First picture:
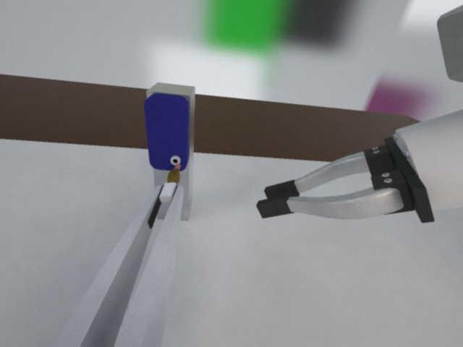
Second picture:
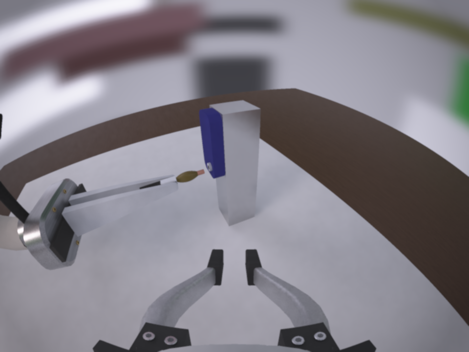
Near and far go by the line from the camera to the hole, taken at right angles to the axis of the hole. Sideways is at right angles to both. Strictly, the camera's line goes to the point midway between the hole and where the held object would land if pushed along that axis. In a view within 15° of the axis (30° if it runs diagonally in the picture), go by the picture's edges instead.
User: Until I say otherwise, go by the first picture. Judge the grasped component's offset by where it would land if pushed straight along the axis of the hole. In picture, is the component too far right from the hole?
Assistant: Yes
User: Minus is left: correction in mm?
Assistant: -3.7 mm
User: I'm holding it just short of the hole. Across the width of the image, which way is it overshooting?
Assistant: To the right.
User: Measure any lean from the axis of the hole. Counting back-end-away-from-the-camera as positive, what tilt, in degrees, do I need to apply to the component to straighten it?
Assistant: -4 degrees
